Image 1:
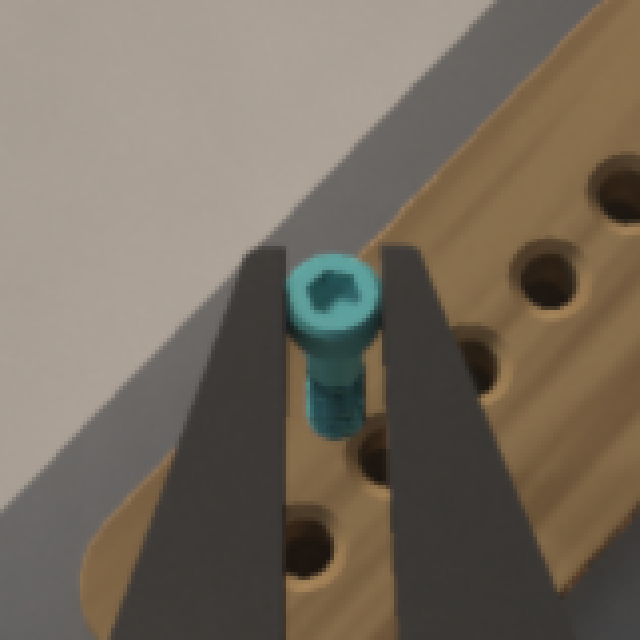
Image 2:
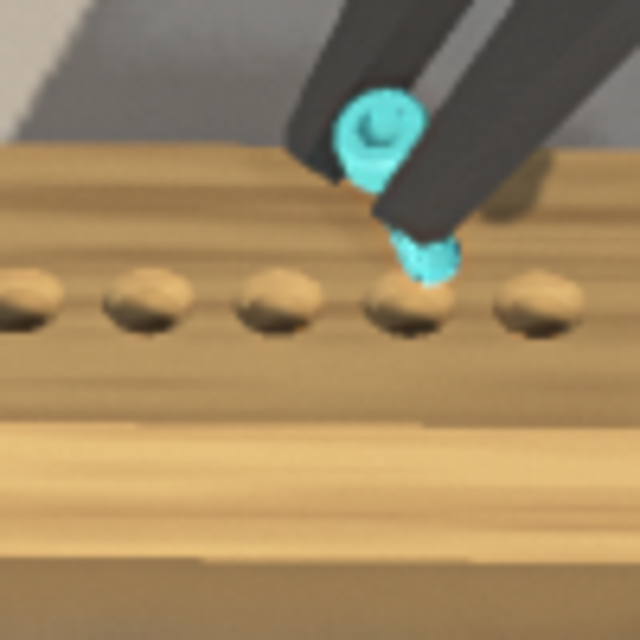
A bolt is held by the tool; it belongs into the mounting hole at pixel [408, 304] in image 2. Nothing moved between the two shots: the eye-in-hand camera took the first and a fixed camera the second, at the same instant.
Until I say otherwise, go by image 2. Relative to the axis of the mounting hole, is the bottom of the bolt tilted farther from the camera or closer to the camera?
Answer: farther
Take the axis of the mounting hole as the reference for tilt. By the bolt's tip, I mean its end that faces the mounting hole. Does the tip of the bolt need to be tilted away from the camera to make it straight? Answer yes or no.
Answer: no
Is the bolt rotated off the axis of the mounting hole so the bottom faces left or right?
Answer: right
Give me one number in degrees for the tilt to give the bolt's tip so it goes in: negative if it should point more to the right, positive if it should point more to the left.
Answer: +13°
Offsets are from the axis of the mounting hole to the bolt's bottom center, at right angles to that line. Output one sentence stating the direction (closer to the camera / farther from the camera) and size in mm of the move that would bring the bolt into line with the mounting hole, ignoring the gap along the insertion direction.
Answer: Move it 4 mm farther from the camera.
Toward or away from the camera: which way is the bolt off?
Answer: Toward the camera
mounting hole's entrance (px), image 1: (388, 455)
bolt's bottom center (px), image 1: (336, 416)
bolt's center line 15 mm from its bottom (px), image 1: (334, 325)
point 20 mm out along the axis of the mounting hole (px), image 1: (389, 410)
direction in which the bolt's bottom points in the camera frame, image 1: [0.00, 0.59, 0.81]
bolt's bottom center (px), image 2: (433, 260)
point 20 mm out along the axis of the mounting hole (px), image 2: (412, 132)
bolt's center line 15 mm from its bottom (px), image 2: (394, 159)
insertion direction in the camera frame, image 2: [0.01, 0.71, 0.70]
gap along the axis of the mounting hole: 10 mm
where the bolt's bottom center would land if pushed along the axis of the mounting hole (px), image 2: (431, 341)
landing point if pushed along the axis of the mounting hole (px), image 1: (337, 437)
